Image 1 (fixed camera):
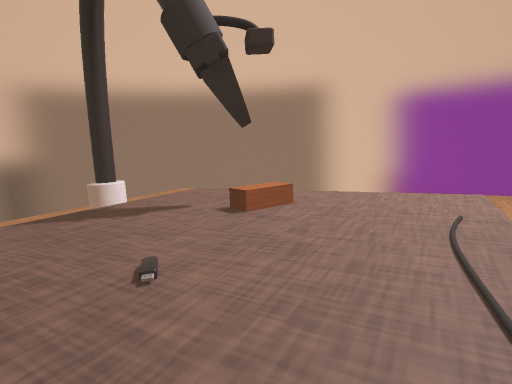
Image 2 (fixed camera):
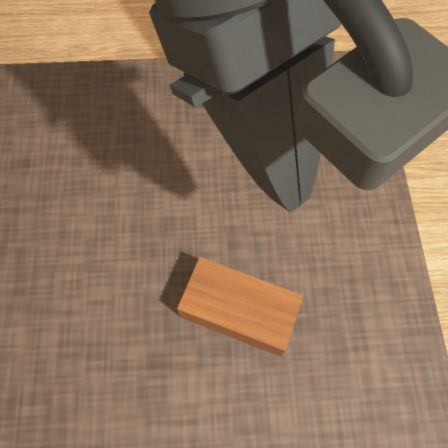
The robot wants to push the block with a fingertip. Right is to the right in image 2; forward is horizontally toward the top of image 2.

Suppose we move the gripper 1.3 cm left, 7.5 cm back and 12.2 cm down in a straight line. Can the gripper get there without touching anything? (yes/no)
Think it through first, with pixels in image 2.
Path of the gripper's tip: [291, 201] to [258, 352]
Height above the table: 12.4 cm to 0.2 cm
After 10.8 cm, a finger hits the block at [259, 314].
Answer: no
